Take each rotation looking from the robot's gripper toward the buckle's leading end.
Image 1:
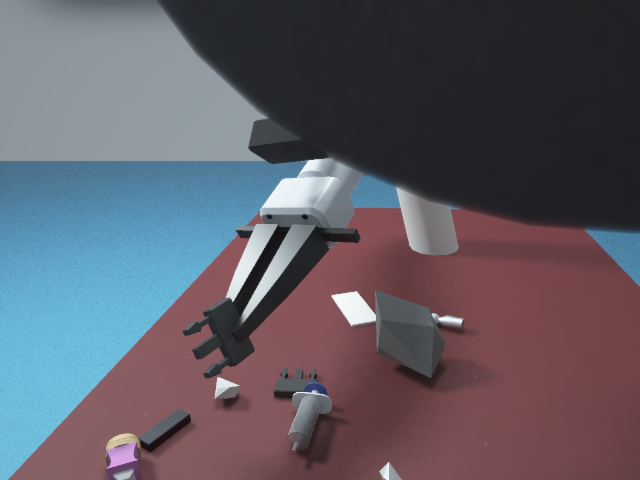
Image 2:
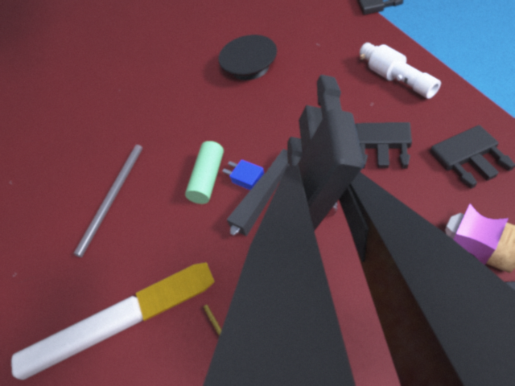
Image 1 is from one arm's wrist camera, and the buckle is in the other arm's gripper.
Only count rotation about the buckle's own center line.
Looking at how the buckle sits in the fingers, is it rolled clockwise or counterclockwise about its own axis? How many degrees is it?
Clockwise, 17 degrees

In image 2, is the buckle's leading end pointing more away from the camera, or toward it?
Away

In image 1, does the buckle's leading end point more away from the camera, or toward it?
Toward

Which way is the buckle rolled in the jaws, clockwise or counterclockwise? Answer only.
Clockwise
